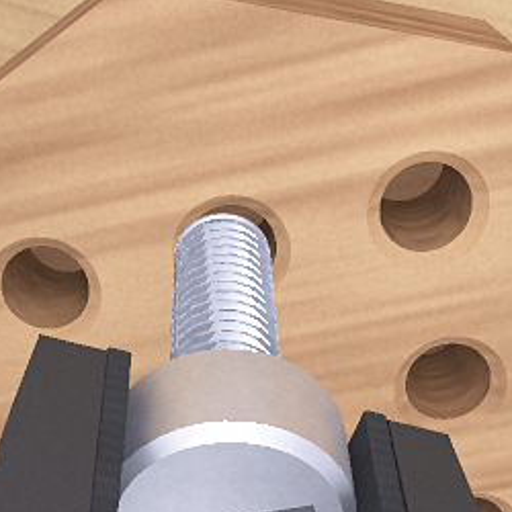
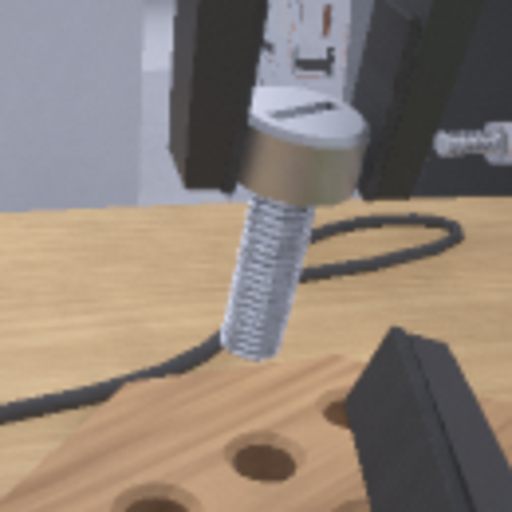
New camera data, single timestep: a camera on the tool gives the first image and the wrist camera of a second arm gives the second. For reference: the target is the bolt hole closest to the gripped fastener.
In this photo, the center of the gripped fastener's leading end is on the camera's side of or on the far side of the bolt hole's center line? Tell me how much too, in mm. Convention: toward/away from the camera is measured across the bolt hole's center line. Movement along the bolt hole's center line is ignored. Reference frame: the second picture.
Far side, 5.6 mm
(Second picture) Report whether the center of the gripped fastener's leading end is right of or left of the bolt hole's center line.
Left
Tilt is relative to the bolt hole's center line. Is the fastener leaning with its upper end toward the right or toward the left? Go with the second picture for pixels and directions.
Its upper end is leaning toward the right.
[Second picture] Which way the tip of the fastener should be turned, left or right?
It should be turned to the right.
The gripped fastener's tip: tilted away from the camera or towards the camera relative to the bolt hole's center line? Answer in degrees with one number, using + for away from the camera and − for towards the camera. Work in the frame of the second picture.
+7.2
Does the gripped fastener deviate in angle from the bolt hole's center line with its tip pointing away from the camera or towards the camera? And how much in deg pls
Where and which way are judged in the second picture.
Away, 7.2°
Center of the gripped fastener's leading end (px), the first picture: [222, 255]
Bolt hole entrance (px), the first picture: [231, 253]
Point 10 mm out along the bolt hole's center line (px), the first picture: [231, 279]
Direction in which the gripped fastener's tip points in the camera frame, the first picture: [0.00, -0.65, 0.76]
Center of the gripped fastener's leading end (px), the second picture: [250, 343]
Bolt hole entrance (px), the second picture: [265, 455]
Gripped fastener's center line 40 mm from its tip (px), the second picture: [294, 156]
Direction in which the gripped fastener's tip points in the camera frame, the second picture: [-0.10, 0.79, 0.61]
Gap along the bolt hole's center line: 22.0 mm
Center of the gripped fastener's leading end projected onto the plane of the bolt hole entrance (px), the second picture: [240, 436]
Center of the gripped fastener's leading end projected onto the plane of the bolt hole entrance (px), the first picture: [222, 199]
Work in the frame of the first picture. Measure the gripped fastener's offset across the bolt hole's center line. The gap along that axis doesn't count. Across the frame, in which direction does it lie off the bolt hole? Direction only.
left
